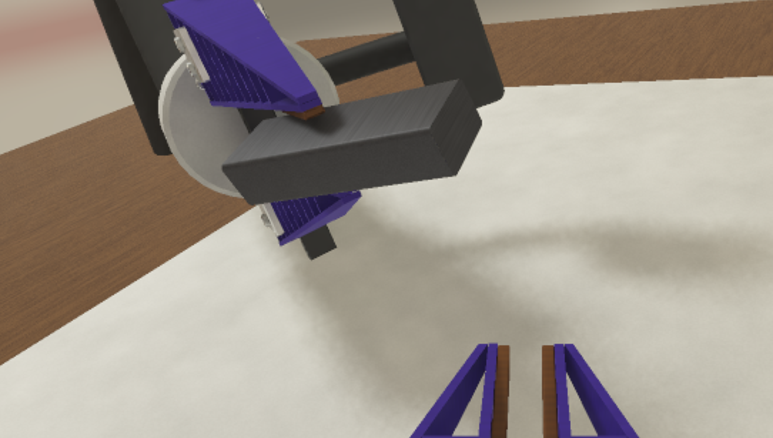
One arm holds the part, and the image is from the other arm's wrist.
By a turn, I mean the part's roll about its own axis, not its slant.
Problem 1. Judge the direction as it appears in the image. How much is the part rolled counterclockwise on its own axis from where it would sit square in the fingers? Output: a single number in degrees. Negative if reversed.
15.2

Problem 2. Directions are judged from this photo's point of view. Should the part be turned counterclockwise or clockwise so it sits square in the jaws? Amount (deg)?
Clockwise, 15.2 deg

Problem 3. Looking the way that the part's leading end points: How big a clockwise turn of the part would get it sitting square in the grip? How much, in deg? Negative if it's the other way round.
-15.2
